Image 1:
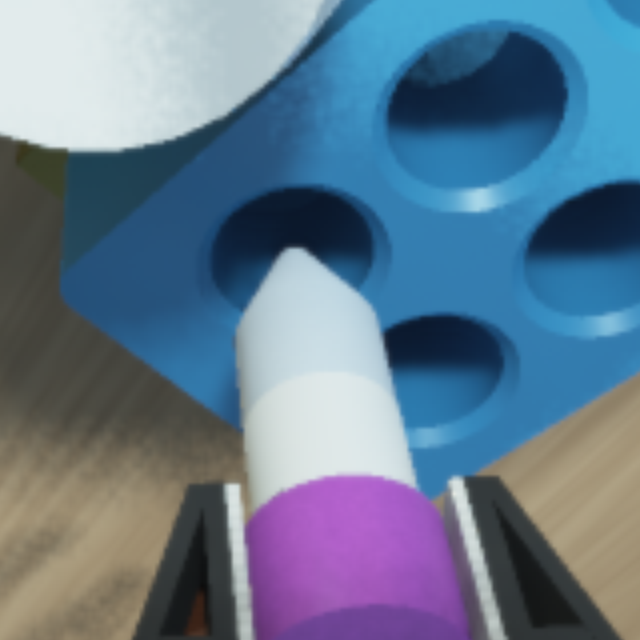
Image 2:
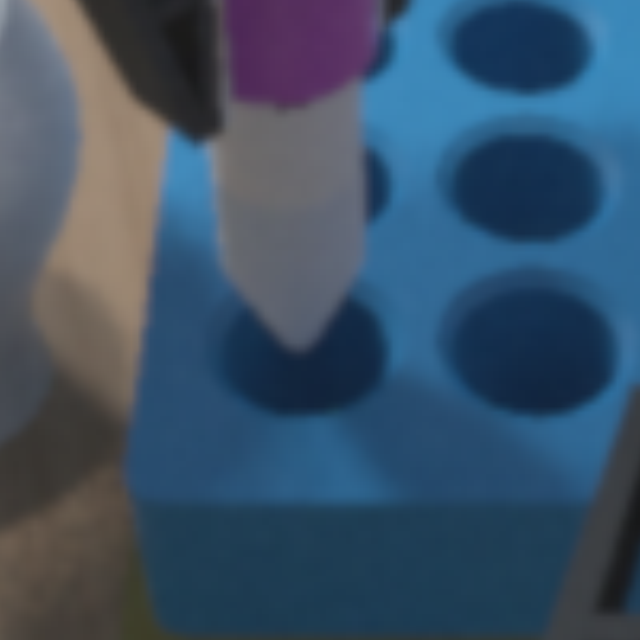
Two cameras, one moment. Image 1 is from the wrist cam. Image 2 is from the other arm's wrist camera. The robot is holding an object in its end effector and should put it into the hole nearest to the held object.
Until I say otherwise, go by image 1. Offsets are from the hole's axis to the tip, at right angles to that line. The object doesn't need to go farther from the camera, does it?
Yes, it does.
